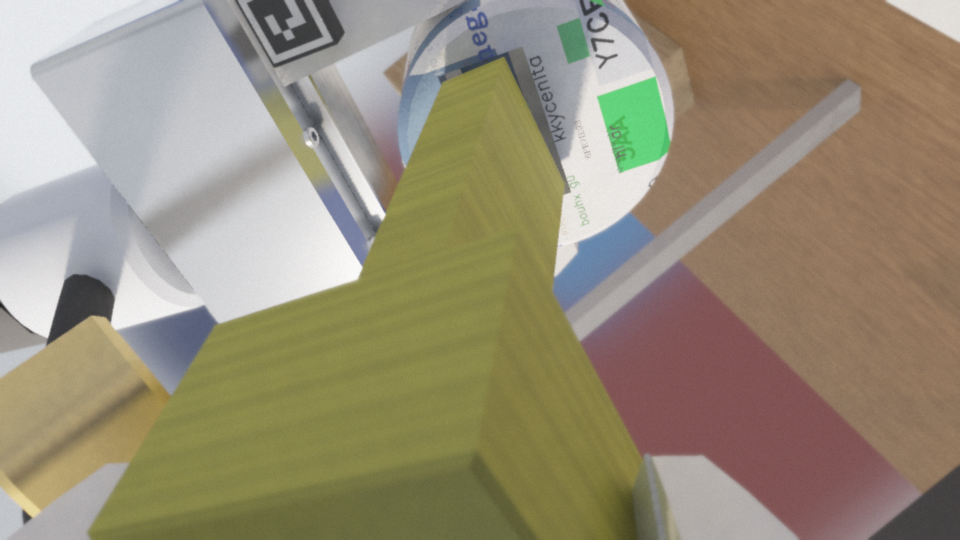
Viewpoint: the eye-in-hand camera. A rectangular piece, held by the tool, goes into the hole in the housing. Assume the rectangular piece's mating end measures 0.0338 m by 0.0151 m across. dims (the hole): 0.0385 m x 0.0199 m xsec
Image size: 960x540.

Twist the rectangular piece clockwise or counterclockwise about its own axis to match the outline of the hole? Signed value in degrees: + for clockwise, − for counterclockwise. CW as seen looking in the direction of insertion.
6
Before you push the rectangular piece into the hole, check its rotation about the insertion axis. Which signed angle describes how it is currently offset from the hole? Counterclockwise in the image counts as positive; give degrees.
+6°
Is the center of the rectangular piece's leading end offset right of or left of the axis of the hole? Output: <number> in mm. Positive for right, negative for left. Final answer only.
-0.4
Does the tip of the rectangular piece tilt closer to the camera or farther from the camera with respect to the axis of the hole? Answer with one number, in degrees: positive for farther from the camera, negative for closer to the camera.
-2
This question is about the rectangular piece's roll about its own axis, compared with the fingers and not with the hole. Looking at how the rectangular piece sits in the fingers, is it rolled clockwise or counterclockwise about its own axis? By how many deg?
27° counterclockwise
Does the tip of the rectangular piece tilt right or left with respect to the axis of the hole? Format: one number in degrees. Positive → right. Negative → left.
10
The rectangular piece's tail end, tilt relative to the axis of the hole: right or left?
left
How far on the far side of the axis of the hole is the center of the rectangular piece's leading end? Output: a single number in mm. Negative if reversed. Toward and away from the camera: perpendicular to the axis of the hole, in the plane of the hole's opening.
-2.2
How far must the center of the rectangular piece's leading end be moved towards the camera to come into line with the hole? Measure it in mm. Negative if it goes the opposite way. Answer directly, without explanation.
-2.2
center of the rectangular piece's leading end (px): [505, 134]
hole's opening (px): [507, 137]
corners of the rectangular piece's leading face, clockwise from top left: [442, 82], [504, 56], [564, 184], [507, 203]
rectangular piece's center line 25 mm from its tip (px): [491, 192]
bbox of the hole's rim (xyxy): [437, 46, 571, 217]
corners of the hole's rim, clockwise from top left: [437, 76], [522, 46], [571, 192], [494, 217]
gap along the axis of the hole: 3.3 mm
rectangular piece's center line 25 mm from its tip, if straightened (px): [512, 186]
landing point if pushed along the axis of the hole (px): [504, 128]
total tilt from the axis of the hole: 10°
